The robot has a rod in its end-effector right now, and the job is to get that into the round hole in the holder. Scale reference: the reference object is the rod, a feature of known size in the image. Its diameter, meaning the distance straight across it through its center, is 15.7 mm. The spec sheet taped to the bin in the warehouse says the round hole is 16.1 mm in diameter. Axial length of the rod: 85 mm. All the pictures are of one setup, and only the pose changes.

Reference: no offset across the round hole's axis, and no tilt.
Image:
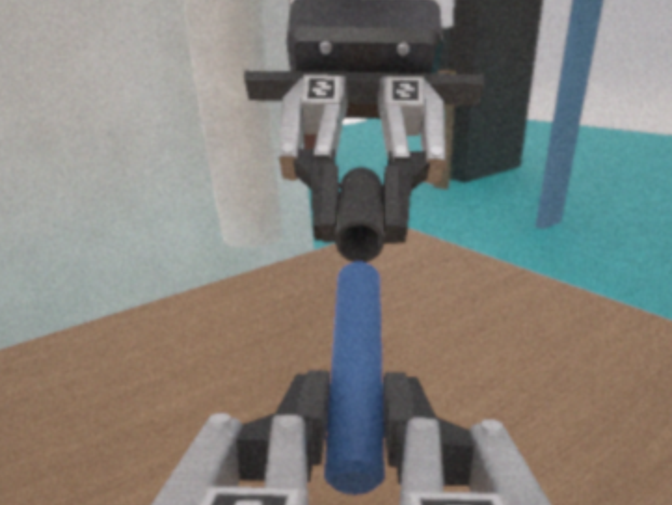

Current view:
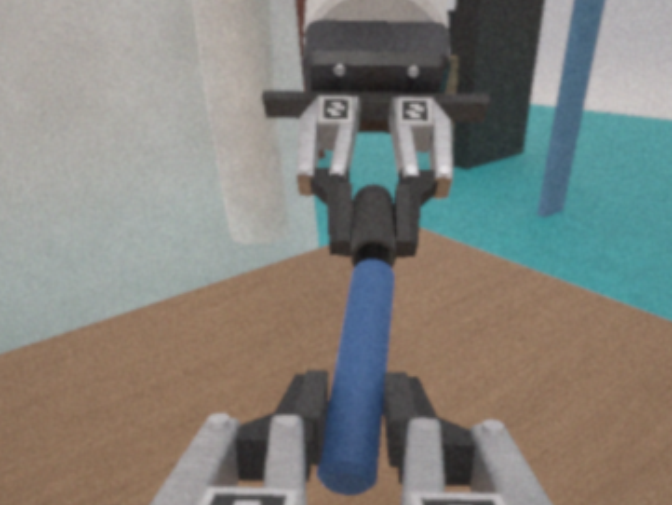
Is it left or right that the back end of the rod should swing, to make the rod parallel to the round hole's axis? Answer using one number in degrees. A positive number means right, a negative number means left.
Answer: +5.0
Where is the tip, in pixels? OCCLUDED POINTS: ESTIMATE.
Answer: [373, 274]
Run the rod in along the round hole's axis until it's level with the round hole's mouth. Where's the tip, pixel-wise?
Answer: [373, 227]
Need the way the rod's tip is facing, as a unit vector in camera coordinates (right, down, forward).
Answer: [0.11, -0.76, 0.65]

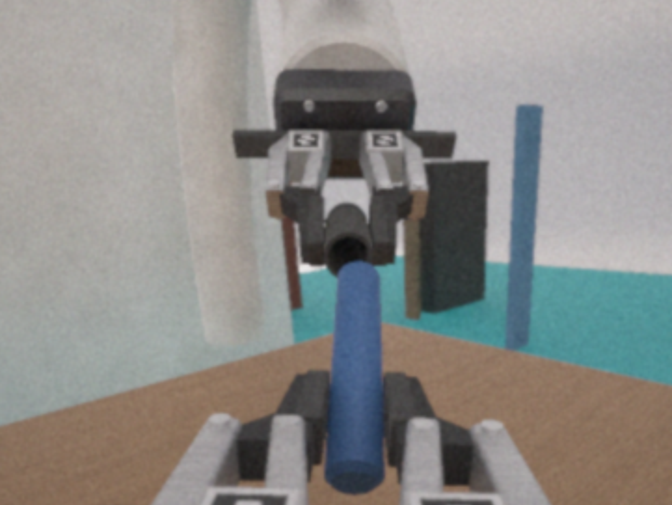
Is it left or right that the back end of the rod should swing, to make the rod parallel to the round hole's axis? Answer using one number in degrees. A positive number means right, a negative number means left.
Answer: +4.2
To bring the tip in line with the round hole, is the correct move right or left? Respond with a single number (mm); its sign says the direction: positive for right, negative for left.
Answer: -3
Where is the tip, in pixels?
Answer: [358, 276]
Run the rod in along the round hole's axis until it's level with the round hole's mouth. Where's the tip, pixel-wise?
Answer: [357, 263]
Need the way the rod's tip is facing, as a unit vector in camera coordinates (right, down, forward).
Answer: [0.02, -0.75, 0.67]

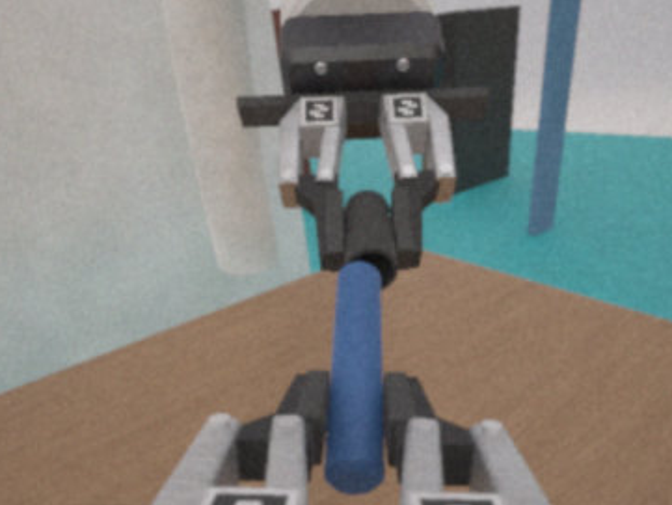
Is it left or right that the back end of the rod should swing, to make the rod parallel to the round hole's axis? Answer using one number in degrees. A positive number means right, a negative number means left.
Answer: +2.6
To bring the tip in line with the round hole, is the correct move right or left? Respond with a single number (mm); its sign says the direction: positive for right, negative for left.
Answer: +5
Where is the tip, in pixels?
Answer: [358, 276]
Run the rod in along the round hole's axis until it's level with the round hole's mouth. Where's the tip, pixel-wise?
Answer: [358, 273]
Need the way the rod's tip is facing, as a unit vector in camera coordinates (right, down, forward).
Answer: [0.02, -0.75, 0.67]

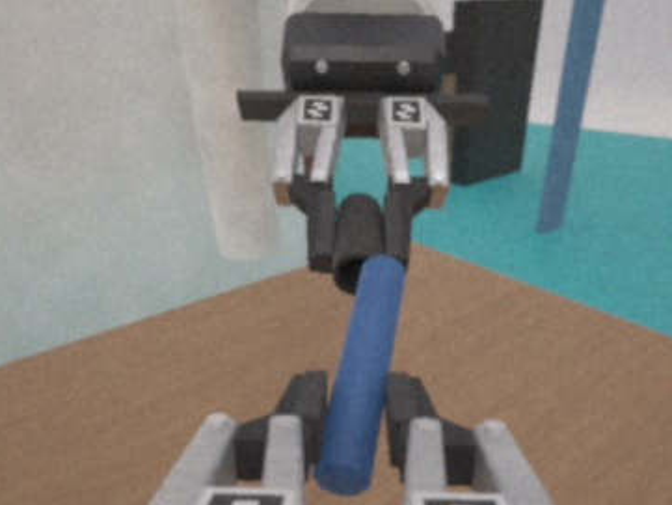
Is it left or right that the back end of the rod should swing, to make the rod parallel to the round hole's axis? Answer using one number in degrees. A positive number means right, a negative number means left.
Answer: +8.8
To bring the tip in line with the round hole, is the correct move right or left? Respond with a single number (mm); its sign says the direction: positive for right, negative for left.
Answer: -10
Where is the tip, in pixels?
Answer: [384, 269]
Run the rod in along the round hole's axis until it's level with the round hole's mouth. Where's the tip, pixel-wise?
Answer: [384, 264]
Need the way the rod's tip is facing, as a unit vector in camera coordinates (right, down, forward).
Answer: [0.17, -0.78, 0.60]

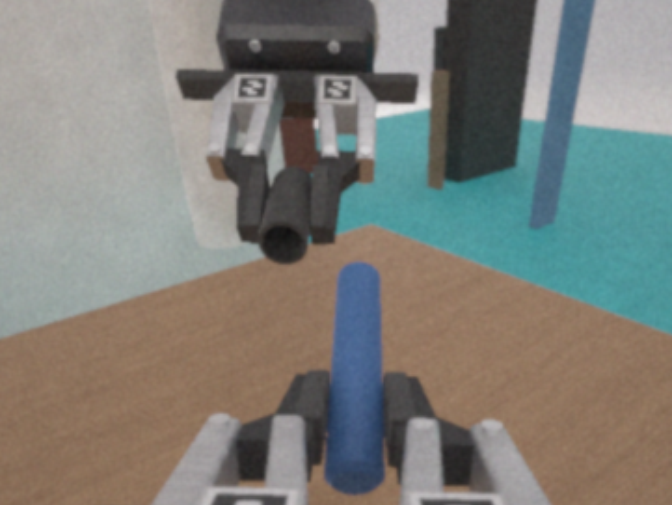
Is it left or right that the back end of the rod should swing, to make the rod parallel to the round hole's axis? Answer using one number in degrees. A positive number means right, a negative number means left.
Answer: +0.1
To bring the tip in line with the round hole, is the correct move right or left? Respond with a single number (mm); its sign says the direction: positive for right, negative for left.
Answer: -30
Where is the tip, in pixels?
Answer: [358, 276]
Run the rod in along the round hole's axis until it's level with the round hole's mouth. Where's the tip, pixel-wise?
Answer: [359, 248]
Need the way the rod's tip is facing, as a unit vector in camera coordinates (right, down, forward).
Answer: [0.02, -0.75, 0.67]

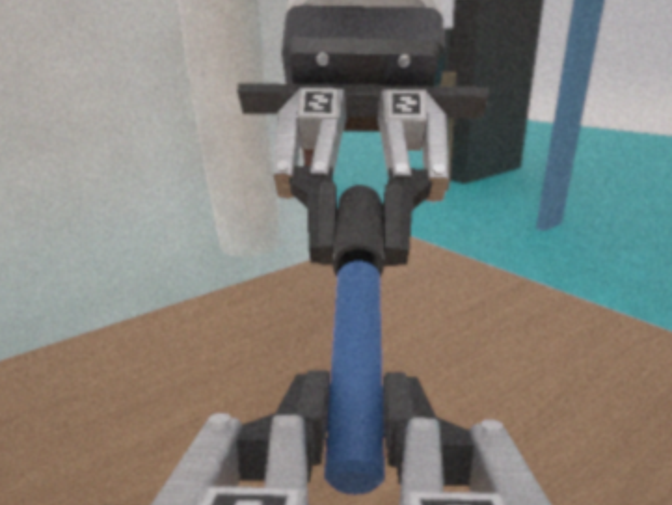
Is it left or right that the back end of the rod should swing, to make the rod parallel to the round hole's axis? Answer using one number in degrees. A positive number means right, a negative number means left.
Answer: -0.1
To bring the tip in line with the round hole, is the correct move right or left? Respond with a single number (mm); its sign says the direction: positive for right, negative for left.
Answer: 0
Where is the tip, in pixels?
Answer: [358, 276]
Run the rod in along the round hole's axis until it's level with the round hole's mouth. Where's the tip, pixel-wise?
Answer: [358, 266]
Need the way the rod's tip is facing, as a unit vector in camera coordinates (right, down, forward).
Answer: [0.02, -0.75, 0.67]
